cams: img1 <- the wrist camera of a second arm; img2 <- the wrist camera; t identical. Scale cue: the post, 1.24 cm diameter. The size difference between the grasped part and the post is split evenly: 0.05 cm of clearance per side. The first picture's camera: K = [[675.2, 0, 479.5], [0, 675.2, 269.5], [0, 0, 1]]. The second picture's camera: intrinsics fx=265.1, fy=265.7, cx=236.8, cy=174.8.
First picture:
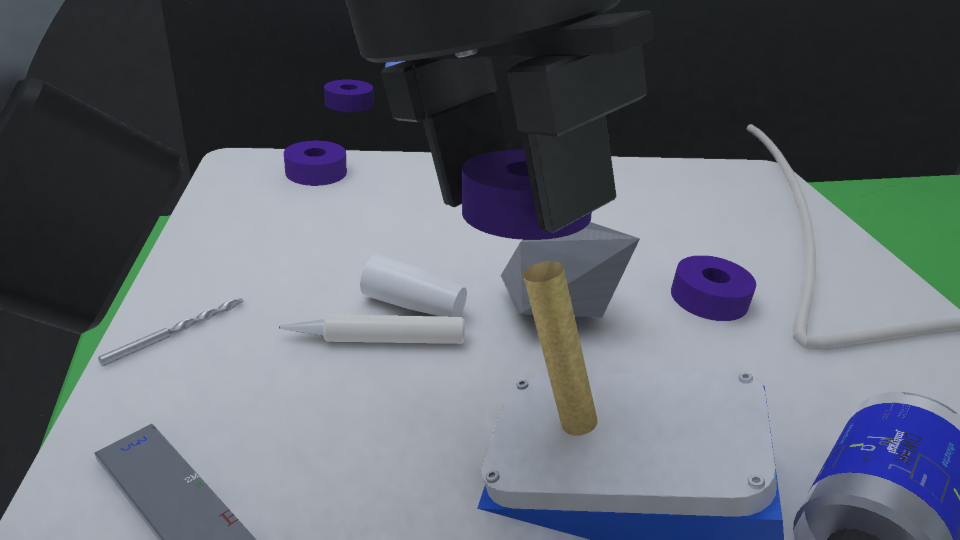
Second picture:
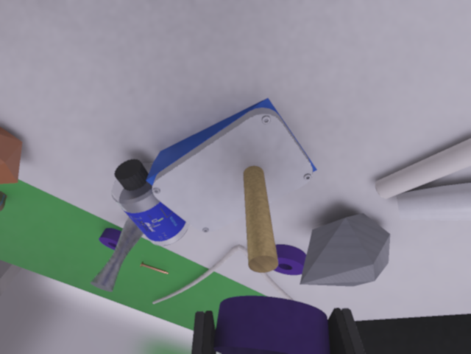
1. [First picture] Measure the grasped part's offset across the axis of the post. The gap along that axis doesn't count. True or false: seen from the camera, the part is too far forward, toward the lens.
False
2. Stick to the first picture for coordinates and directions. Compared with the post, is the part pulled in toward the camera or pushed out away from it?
Pushed out
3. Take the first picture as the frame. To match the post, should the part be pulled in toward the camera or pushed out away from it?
Pulled in
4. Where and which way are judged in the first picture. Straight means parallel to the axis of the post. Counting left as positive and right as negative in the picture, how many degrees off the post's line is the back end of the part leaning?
-15°
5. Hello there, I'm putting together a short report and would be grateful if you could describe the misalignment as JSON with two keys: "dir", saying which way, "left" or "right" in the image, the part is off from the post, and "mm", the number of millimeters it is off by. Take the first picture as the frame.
{"dir": "left", "mm": 1}
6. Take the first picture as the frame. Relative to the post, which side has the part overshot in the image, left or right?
Left
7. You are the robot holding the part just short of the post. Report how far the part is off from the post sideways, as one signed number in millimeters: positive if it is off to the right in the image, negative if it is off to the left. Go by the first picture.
-1 mm
